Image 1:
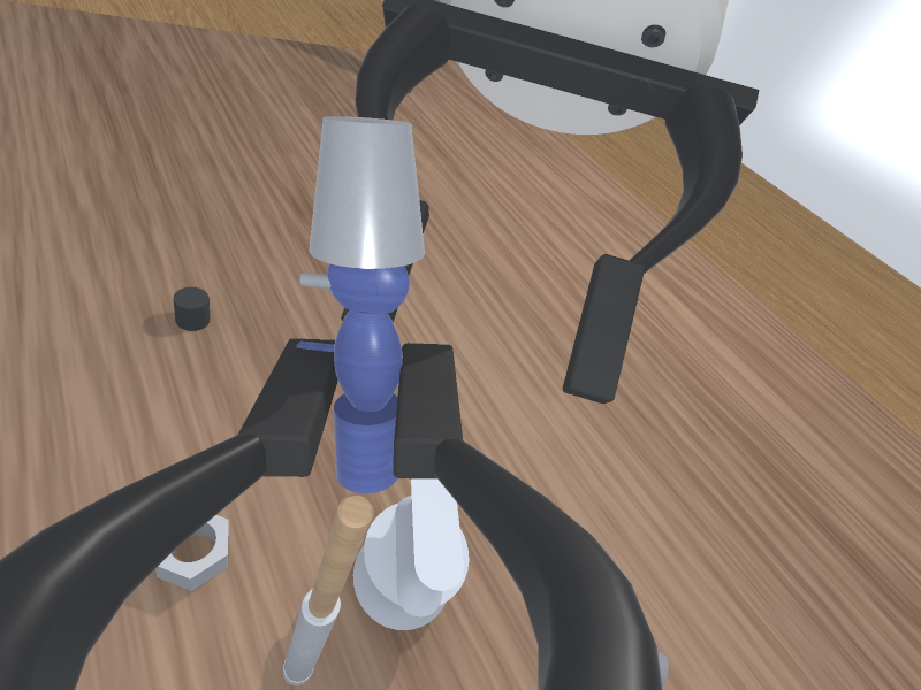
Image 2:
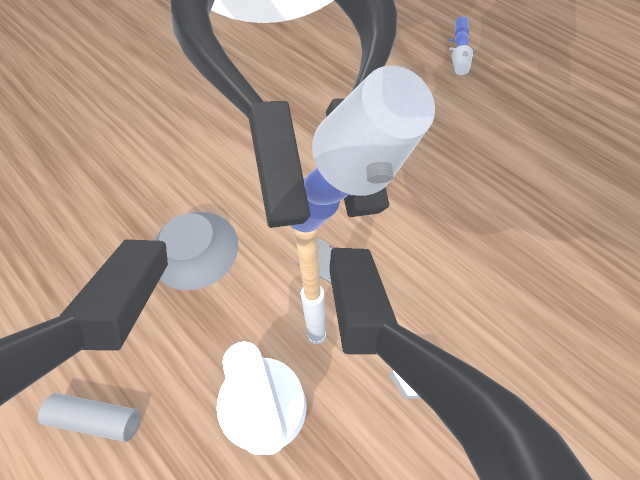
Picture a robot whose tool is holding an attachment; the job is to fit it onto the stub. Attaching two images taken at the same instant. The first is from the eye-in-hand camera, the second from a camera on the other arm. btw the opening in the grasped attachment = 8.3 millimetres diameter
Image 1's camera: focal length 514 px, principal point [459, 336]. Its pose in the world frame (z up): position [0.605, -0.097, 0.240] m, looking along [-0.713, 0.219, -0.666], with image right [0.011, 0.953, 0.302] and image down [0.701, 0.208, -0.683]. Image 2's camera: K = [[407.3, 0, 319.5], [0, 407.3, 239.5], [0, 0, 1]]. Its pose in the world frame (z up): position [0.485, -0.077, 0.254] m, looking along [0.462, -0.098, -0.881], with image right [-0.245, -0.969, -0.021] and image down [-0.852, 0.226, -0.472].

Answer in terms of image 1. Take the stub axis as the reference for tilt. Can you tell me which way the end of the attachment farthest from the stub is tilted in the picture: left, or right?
Left

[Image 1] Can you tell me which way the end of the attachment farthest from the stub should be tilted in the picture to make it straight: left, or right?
Right

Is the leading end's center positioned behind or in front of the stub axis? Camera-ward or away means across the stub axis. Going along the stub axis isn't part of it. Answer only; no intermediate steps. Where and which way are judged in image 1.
Behind

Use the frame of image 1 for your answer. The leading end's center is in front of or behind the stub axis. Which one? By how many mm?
Behind, 1.6 mm

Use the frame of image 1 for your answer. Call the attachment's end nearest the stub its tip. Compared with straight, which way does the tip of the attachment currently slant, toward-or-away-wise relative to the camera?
Toward the camera

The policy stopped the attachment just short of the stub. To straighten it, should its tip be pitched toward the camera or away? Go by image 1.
Its tip should be pitched away from the camera.

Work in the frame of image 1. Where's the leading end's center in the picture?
[368, 472]

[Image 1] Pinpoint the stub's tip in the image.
[356, 509]

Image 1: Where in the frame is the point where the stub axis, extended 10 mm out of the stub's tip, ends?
[365, 486]

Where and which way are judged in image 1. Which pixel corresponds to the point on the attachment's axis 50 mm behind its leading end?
[368, 222]

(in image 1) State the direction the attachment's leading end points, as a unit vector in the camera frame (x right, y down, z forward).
[-0.07, 0.90, 0.43]

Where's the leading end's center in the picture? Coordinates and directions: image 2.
[304, 212]

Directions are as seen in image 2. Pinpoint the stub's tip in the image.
[305, 228]

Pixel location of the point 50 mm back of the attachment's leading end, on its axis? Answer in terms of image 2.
[364, 142]

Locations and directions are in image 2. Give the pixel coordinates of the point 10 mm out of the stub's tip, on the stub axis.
[303, 212]

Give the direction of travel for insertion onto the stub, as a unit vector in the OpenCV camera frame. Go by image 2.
[0.02, 0.47, 0.88]

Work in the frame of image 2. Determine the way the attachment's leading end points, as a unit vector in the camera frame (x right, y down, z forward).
[-0.26, 0.20, 0.94]

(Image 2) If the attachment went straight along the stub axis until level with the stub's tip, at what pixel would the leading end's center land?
[306, 232]

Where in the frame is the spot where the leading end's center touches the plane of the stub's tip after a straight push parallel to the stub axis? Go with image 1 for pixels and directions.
[357, 502]

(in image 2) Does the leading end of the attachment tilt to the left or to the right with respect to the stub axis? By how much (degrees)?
Left, 15 degrees

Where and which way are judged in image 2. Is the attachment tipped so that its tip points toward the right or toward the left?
Its tip points toward the left.

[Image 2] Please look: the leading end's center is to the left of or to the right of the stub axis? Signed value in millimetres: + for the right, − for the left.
+0.2
